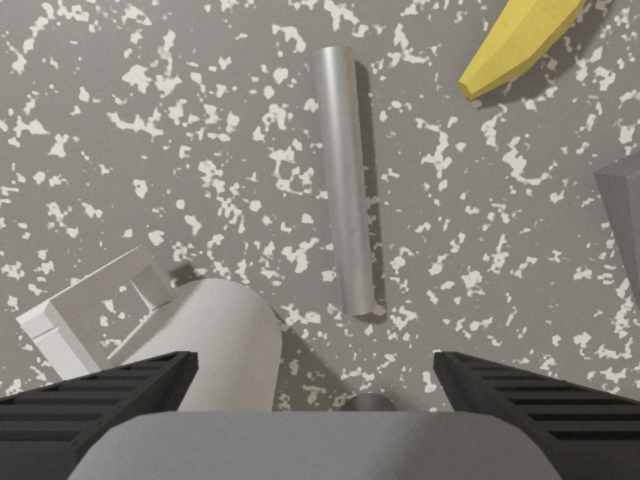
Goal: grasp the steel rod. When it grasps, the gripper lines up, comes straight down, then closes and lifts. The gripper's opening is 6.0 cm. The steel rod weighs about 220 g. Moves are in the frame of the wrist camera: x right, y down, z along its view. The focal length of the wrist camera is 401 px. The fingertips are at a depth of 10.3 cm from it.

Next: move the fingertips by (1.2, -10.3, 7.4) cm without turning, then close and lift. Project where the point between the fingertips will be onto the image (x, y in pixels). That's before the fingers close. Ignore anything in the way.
(346, 76)

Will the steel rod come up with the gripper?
Yes

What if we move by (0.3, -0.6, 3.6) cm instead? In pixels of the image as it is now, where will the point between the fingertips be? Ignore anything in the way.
(324, 312)

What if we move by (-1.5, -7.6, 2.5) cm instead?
(268, 98)
